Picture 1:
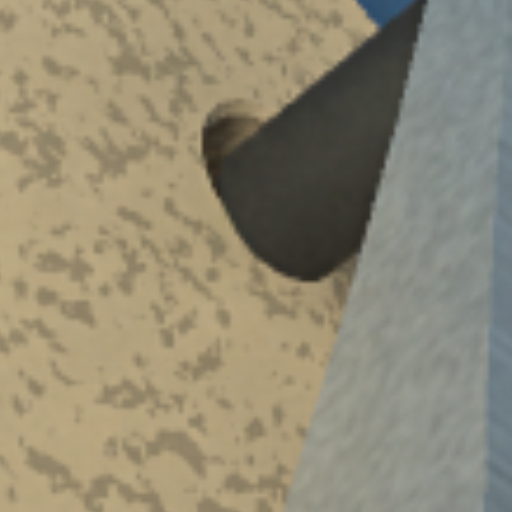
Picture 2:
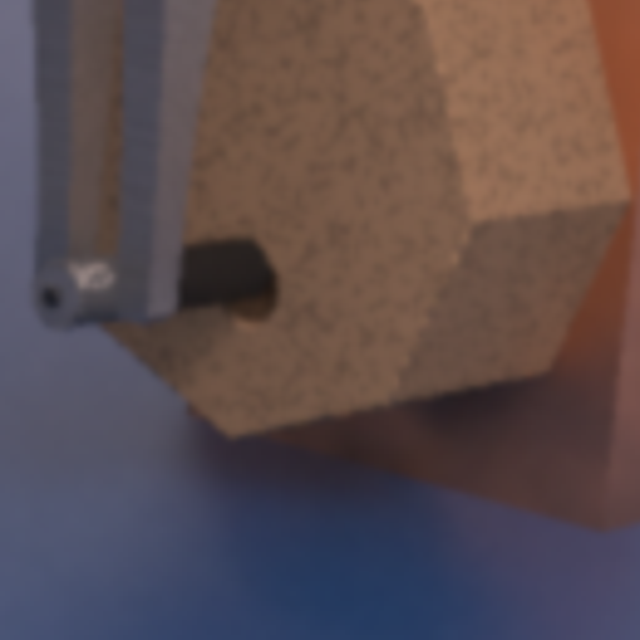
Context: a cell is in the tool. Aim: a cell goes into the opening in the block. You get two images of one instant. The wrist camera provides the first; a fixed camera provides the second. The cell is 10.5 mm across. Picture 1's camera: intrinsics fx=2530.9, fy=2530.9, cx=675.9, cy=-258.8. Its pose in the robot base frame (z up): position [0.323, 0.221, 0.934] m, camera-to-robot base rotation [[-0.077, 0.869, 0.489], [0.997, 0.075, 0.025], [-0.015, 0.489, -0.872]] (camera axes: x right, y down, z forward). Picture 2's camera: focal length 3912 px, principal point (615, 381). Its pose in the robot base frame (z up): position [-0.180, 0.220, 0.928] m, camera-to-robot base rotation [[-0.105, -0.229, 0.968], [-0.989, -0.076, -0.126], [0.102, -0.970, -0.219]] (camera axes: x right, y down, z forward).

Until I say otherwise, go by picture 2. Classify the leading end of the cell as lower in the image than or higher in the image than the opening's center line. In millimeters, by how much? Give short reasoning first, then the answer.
Tip at (247, 268), opening at (247, 287)
Gap along the axis ≈ 0.1 mm
Pushed straight in, it lands at (247, 268)
Its miss has a component of 19.4 px toward the top of the picture
Scale that way ≈ 6.22 px/mm
Offset = 19.4 / 6.22 = 3.1 mm
=> Higher, 3.1 mm

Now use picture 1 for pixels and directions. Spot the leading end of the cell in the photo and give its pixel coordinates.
(276, 215)

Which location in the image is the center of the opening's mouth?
(278, 183)

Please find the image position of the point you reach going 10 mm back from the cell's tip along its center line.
(379, 133)

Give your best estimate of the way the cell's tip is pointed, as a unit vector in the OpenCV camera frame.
[-0.72, 0.60, 0.35]

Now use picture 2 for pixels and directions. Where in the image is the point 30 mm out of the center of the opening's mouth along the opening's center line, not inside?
(119, 307)

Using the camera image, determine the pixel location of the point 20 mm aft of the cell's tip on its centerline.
(162, 280)

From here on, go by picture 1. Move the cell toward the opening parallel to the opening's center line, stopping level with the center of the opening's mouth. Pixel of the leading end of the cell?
(274, 217)

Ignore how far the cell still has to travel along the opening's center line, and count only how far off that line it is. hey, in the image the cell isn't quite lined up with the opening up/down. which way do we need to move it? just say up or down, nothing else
up

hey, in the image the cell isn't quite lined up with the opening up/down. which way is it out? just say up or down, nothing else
down

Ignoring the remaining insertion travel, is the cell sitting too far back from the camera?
No.

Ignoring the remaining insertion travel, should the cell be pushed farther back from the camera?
Yes.
